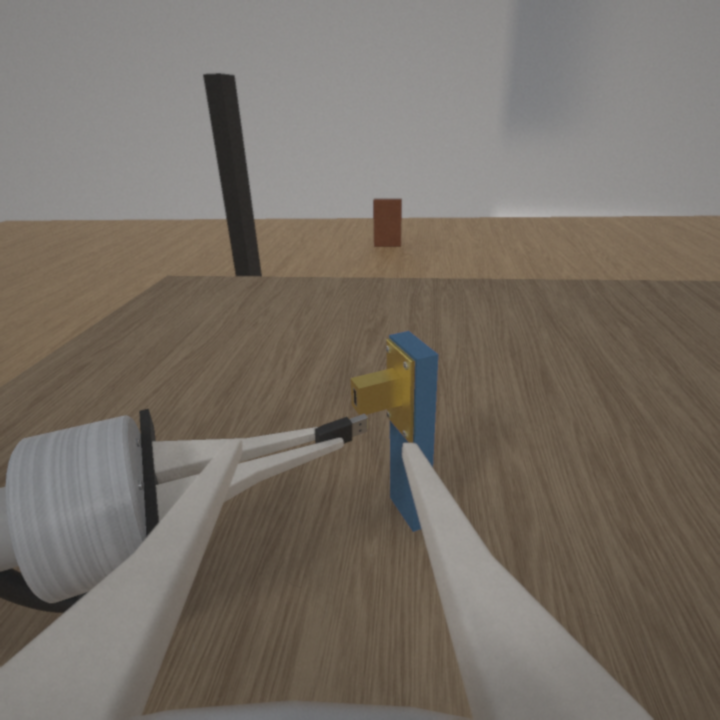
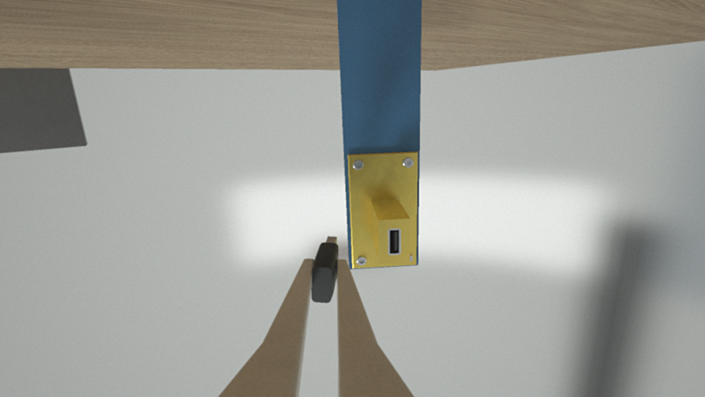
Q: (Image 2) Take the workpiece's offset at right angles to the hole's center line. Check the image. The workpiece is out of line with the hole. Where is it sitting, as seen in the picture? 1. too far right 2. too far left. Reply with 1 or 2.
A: 2
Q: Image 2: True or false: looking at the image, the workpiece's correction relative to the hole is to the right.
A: True
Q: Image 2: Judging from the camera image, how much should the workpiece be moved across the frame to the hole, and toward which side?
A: 29.7 mm toward the right
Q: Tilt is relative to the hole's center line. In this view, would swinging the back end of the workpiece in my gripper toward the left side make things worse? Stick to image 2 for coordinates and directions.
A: Yes
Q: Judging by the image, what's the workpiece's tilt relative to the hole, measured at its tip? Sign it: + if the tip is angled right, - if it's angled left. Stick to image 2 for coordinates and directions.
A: 6.0°
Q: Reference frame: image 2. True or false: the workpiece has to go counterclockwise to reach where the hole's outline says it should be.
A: True.
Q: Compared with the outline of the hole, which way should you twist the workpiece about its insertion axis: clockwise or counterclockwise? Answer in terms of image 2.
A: Twist it counterclockwise.
